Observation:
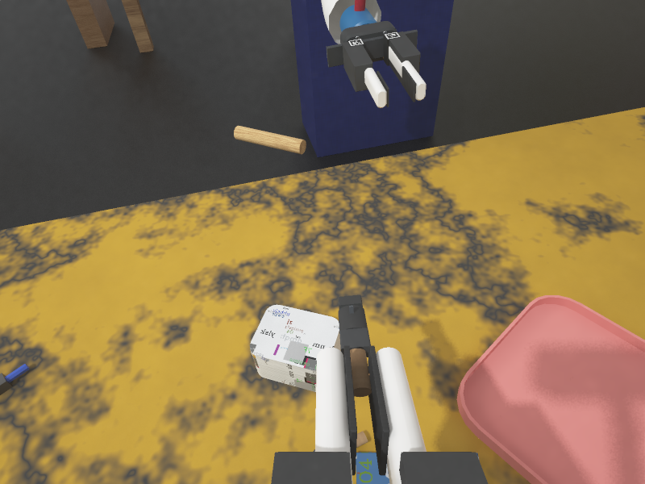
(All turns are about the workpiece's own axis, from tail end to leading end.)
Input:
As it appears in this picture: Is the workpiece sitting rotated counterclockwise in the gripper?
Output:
Yes
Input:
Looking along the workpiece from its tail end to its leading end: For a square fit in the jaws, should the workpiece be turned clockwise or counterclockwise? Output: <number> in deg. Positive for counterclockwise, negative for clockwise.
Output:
-6
